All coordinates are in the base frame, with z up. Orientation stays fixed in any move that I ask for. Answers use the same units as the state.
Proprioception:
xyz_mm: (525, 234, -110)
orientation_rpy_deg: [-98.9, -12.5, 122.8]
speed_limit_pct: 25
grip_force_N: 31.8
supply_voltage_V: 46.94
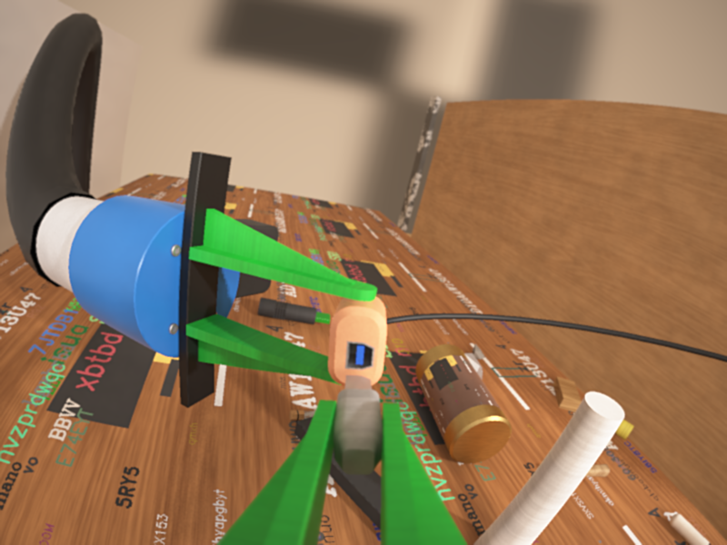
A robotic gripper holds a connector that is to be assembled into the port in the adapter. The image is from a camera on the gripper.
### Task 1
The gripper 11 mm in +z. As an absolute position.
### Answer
(525, 234, -99)
